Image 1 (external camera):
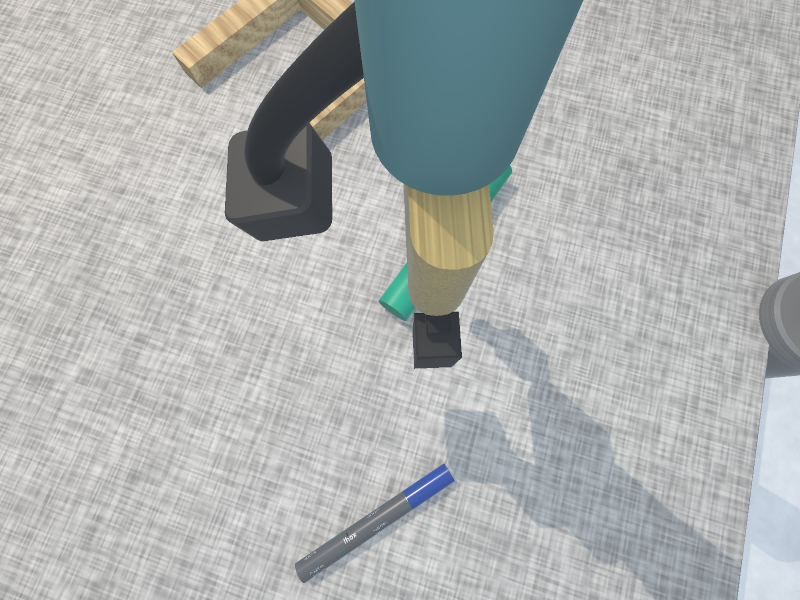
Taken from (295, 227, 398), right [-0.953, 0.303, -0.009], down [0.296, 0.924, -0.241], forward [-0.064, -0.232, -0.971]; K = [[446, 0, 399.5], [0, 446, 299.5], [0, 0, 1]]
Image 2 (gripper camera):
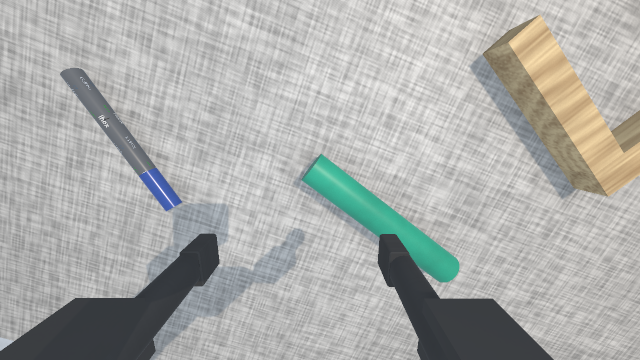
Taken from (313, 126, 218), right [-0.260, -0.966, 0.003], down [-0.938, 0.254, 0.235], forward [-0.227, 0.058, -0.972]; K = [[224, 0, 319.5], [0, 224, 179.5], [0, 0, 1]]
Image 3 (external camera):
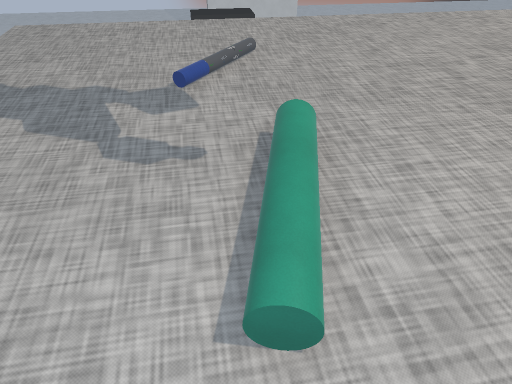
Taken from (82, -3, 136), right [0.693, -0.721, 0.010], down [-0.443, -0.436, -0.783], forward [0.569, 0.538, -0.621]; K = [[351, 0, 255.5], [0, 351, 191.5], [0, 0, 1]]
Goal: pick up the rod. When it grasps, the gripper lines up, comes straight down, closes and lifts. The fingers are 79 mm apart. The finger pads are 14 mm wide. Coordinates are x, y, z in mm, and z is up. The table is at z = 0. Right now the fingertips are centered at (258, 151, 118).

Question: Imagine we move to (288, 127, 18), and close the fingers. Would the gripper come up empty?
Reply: Yes

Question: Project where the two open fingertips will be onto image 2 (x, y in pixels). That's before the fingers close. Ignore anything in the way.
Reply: (281, 153) and (370, 154)
